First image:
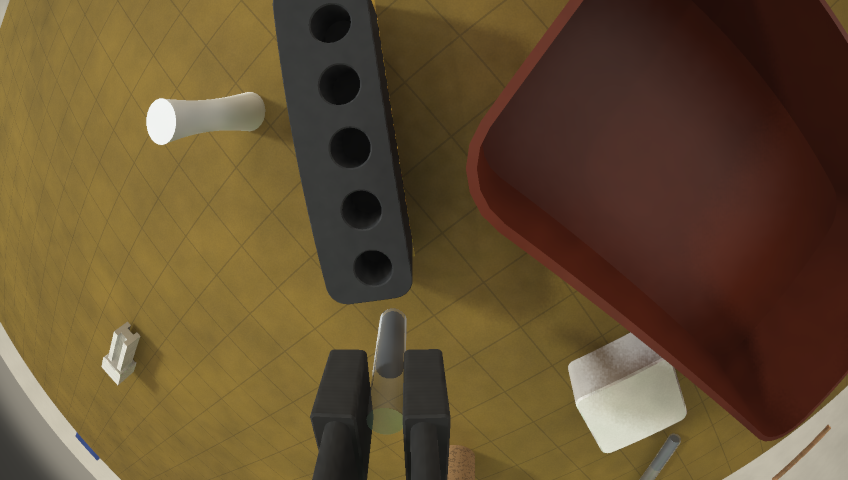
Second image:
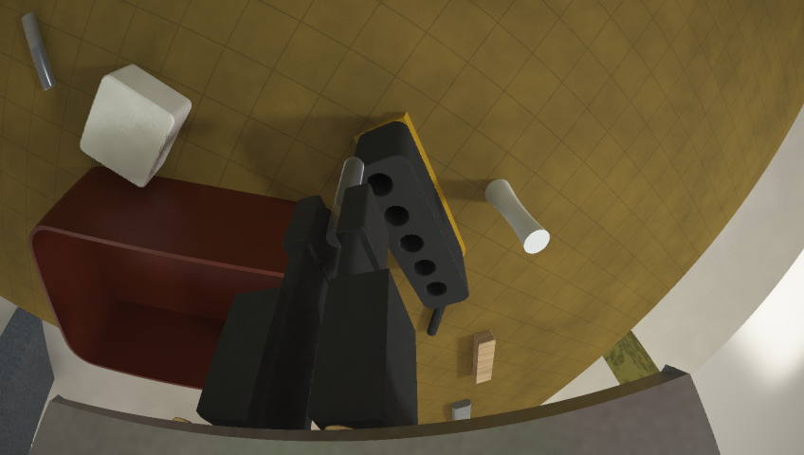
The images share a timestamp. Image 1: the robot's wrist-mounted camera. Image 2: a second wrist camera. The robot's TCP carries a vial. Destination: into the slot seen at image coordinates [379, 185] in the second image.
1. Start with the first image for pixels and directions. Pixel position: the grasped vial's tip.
(393, 318)
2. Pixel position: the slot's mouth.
(373, 268)
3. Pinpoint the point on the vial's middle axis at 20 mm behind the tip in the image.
(390, 352)
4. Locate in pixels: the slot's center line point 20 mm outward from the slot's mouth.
(366, 295)
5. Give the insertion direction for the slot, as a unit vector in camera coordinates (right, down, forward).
[-0.03, -0.31, 0.95]
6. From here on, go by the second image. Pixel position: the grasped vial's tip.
(354, 164)
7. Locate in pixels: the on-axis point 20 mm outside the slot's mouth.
(376, 210)
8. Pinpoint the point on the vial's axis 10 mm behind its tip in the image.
(351, 176)
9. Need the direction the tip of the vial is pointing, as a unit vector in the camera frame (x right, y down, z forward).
[0.00, -0.64, 0.77]
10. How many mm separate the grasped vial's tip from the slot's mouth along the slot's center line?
5.2 mm
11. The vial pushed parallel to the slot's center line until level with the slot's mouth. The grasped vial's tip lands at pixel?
(355, 159)
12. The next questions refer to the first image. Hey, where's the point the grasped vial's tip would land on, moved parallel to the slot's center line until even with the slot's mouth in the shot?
(393, 311)
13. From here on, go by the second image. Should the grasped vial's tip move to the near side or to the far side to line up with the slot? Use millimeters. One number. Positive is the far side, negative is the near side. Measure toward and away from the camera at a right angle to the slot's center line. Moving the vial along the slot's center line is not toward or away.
12.0
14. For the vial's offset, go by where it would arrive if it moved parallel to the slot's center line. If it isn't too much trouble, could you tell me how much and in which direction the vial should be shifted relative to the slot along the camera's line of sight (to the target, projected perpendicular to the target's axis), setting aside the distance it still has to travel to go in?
12.0 mm away from the camera
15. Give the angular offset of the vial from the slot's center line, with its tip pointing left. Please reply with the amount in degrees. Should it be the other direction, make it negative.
0
